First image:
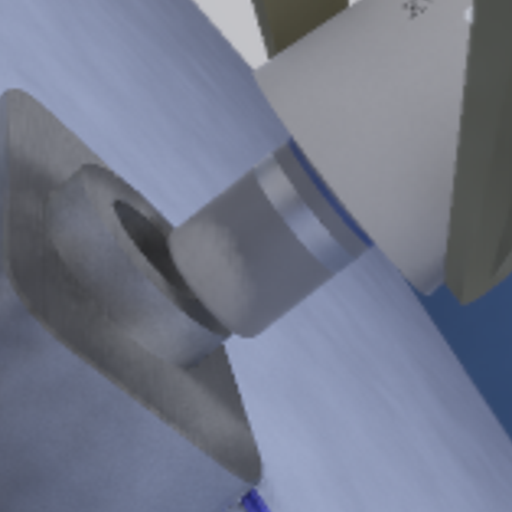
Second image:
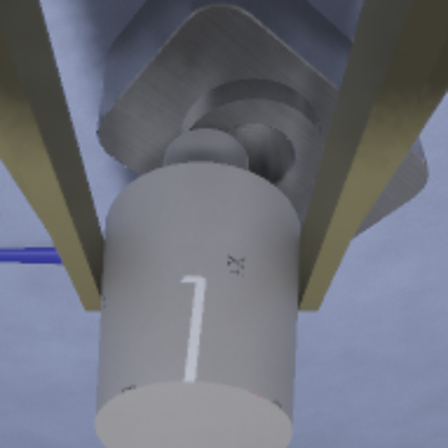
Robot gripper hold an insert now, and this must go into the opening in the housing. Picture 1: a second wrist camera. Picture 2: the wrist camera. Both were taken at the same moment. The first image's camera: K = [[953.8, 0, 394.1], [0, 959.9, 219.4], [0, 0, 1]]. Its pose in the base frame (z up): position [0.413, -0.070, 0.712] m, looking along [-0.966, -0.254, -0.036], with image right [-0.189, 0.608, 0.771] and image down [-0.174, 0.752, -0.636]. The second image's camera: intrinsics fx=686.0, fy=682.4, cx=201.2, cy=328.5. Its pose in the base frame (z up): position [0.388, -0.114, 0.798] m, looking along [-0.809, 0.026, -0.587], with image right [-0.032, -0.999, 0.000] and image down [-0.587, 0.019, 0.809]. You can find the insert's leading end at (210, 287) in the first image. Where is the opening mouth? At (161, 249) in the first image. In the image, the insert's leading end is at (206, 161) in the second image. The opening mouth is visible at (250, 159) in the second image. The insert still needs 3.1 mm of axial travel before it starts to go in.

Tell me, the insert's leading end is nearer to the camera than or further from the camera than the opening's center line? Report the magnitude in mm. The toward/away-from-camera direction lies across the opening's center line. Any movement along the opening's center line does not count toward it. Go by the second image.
2.7 mm nearer

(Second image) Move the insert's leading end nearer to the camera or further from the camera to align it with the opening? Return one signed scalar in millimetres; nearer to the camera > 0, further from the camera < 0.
-2.7

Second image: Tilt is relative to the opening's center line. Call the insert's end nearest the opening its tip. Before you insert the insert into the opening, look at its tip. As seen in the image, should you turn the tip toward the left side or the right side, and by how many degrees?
The left side, 2 degrees

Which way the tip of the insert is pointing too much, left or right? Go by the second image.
It points too much to the right.

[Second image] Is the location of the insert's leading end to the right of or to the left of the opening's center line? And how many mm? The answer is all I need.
9.8 mm left

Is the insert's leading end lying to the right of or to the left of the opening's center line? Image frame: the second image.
Left

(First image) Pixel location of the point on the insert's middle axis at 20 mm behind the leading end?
(325, 197)

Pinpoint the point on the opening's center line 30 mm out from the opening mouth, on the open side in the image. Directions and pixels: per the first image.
(323, 113)

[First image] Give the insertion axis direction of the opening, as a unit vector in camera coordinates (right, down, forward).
[-0.77, 0.64, 0.04]

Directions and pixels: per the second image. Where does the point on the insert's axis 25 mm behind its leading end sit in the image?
(202, 246)

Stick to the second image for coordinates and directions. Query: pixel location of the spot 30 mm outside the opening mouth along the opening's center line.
(257, 261)

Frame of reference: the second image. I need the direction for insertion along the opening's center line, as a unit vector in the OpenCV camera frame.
[0.00, -0.81, 0.59]

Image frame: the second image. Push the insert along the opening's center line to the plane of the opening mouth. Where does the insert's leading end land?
(206, 152)

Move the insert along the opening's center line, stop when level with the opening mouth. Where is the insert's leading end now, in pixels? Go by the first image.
(193, 301)

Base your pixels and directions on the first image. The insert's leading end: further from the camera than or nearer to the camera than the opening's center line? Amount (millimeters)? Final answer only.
5.7 mm nearer

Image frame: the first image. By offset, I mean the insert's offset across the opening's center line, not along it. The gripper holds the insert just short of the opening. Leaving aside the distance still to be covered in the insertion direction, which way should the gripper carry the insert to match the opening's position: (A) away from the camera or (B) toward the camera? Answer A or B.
A

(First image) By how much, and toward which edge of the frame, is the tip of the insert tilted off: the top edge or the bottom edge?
2° toward the top edge

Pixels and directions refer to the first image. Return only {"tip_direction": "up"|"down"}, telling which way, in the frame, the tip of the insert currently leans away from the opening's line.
{"tip_direction": "up"}
